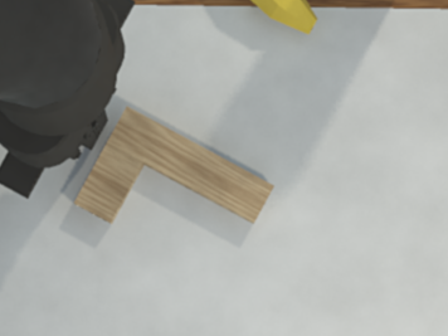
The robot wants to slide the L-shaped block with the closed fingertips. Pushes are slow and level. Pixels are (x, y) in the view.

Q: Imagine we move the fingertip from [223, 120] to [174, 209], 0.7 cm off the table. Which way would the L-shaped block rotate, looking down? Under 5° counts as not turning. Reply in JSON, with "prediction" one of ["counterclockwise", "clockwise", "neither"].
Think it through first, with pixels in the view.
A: In the view, it goes mostly down.
The center of mass is at [166, 170].
The push's line passes right of the center of mass.
Pushing down, right of the center of mass, turns it clockwise.
Answer: {"prediction": "clockwise"}
